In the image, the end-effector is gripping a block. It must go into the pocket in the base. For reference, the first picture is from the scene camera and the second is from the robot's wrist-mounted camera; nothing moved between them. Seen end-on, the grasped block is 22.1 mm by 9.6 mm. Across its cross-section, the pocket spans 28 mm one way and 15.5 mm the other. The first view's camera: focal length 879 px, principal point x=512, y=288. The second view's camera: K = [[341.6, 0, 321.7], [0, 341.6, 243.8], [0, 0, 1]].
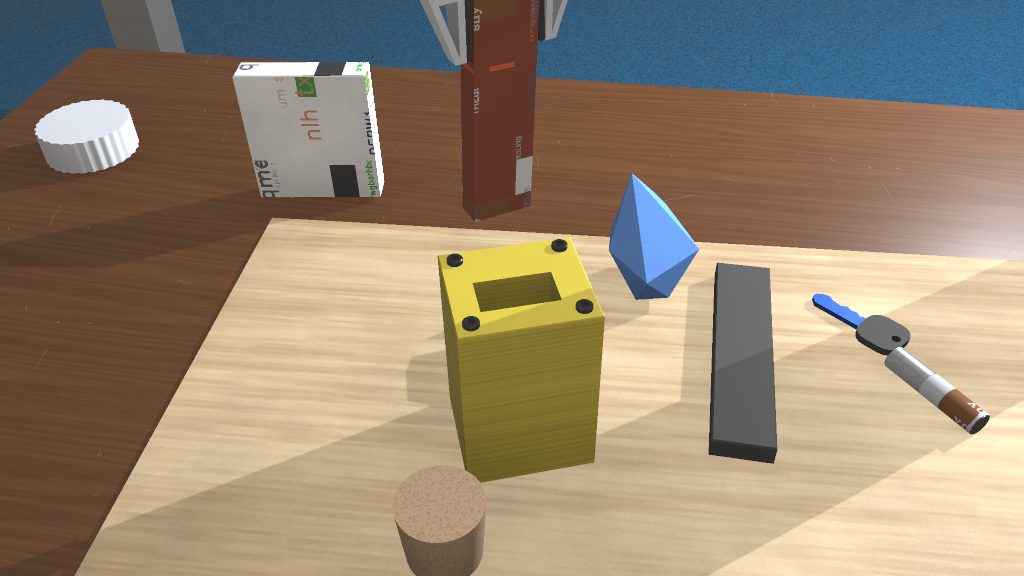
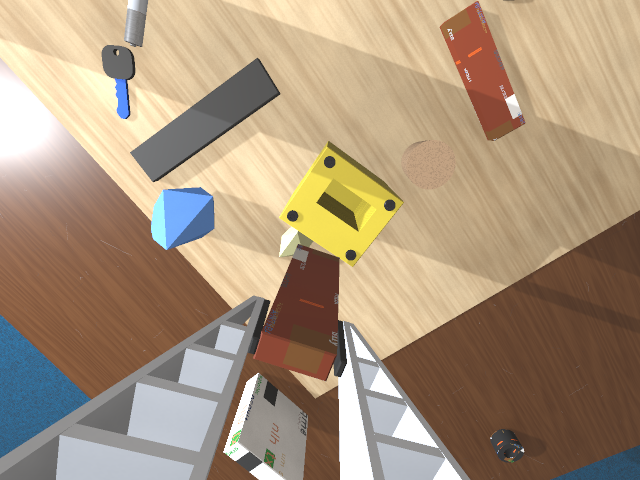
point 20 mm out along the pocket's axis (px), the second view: x=348, y=215
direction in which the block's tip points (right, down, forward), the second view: [0.06, -0.30, 0.95]
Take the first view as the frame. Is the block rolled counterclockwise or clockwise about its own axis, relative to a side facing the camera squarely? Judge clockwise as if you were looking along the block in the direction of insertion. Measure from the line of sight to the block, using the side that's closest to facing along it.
counterclockwise
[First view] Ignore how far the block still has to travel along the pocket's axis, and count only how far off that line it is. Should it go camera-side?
Yes.
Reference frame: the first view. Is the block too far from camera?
Yes
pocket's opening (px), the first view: x=516, y=291
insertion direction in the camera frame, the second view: [0.03, -0.32, 0.95]
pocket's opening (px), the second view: x=346, y=205
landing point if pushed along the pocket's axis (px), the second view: x=317, y=248
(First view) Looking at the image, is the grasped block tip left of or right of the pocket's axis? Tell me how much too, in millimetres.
left, 6 mm
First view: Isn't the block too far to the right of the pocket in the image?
No
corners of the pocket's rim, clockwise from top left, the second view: x=333, y=178, x=376, y=209, x=358, y=232, x=316, y=202
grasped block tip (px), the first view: x=496, y=207
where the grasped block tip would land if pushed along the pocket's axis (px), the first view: x=497, y=242
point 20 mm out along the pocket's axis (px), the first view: x=516, y=244
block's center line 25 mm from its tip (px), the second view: x=311, y=278
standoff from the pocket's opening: 15 mm
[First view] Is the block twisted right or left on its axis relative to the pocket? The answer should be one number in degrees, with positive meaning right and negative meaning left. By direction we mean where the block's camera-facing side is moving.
17
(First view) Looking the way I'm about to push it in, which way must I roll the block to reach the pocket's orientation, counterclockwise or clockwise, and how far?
Clockwise, 17°.
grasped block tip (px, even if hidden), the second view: x=316, y=258
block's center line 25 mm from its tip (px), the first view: x=497, y=146
